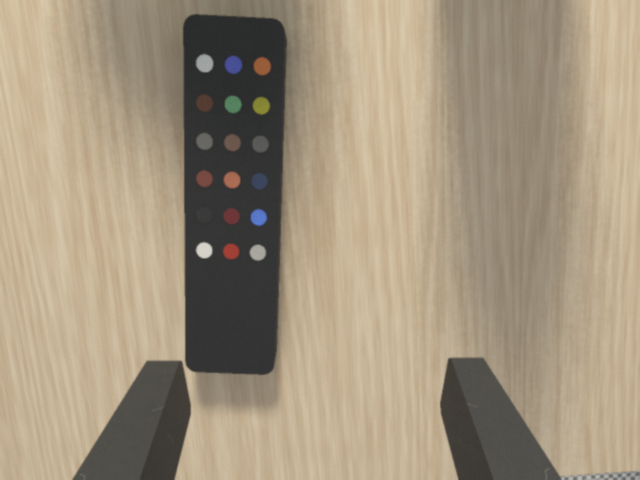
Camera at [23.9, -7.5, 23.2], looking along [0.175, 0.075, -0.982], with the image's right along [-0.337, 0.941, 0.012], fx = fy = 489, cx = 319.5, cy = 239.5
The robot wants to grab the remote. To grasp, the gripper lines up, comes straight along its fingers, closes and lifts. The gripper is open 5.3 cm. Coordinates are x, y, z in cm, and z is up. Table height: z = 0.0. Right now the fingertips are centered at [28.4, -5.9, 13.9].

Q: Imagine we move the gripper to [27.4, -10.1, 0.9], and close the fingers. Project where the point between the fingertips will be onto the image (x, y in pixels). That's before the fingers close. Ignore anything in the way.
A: [235, 201]

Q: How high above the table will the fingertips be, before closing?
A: 0.9 cm

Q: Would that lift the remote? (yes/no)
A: yes

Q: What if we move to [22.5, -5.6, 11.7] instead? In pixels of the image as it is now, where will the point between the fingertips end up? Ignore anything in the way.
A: [413, 115]

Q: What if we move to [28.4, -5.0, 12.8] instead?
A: [350, 371]

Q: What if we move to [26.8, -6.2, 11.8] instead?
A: [323, 281]

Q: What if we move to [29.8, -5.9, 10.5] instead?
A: [297, 370]

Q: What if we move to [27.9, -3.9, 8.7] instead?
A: [381, 310]

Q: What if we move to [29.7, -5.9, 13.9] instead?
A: [293, 437]

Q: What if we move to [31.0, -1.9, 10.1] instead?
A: [412, 440]

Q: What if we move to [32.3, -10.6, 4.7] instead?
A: [169, 324]
